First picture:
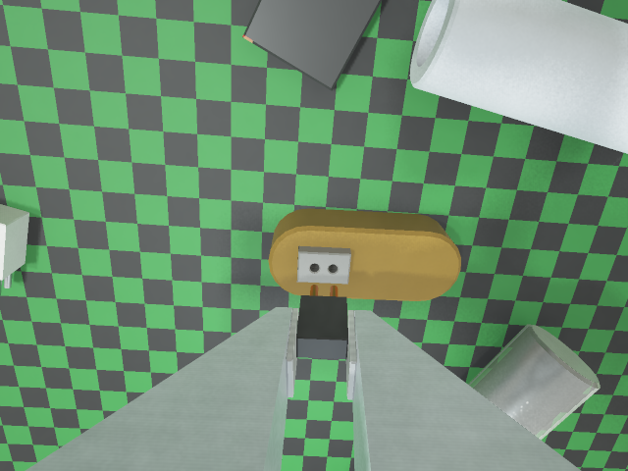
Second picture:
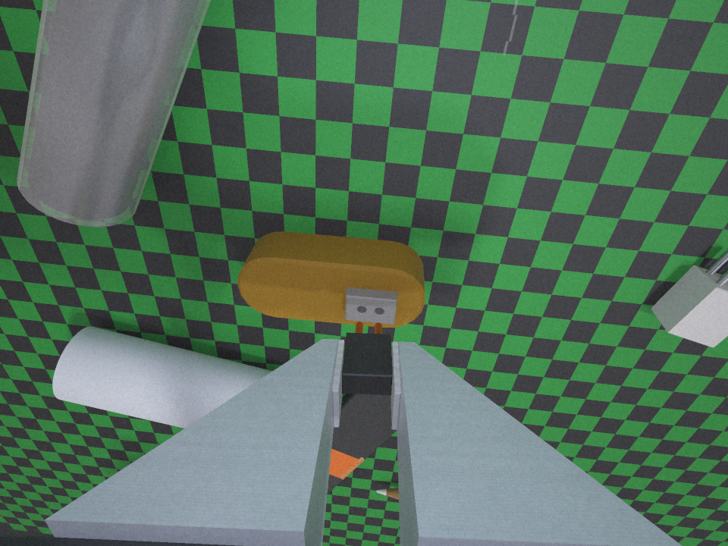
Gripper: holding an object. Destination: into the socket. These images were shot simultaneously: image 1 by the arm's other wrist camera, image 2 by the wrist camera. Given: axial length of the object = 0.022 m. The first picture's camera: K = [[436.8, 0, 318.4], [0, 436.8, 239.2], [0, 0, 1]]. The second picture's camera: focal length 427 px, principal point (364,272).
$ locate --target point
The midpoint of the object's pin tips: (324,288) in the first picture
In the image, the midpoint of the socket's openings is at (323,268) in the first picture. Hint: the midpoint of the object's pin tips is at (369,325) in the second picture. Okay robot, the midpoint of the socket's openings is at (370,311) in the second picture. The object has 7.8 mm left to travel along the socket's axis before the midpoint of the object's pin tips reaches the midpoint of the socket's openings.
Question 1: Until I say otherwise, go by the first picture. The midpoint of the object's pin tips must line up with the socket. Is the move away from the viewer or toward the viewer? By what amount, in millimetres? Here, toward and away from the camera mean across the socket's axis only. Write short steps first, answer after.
The first picture: tip at (324,288), socket at (323,268)
The second picture: tip at (369,325), socket at (370,311)
Let g be the gap along the axis, d the offset away from the first picture's camera, and s the offset to the right in the first picture
s ≈ -0.2 mm
In the first picture it looks 5.0 mm out along the axis: 0.46 g + 0.89 d = 5.0
In the second picture it looks 3.8 mm out along the axis: 0.65 g - 0.75 d + 0.1 s = 3.8
Solving: g = 7.7 mm, d = 1.6 mm
Answer: toward, 1.6 mm

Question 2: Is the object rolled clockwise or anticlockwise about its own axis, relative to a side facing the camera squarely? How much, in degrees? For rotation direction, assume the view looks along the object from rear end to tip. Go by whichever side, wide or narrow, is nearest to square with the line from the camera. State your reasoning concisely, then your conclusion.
Across its tip, its midline runs from (310,287) to (337,288)
Square to the camera, that would run from (310,287) to (337,288)
So it's rolled about 0°
Answer: 0°

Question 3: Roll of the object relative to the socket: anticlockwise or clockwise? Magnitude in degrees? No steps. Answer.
anticlockwise, 2°

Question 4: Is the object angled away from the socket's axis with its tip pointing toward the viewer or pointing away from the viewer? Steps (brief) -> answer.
If it were straight, the object would be seen about 30° from end-on
It's seen about 36° from end-on
Its rear end leans 36 - 30 = 6° away from the viewer, so its tip points toward the viewer
Answer: toward

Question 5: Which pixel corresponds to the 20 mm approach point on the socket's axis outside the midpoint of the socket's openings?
(326,307)

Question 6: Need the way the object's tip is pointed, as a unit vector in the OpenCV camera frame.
[0.03, -0.49, 0.87]

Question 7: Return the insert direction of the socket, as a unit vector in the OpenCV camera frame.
[-0.02, -0.39, 0.92]

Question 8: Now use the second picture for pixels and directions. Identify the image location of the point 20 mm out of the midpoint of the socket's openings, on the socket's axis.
(364,363)

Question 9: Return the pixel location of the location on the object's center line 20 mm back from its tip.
(367,377)

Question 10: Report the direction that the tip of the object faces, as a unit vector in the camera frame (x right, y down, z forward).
[0.03, -0.49, 0.87]

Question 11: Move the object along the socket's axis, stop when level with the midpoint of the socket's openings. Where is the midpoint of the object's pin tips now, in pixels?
(370,306)

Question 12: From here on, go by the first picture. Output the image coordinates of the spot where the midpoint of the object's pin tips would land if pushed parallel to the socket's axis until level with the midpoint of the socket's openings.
(323,274)

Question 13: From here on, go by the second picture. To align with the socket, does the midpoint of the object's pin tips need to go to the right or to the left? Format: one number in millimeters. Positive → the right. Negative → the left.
0.0

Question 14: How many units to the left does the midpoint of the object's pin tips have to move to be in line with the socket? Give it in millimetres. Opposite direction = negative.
0.0
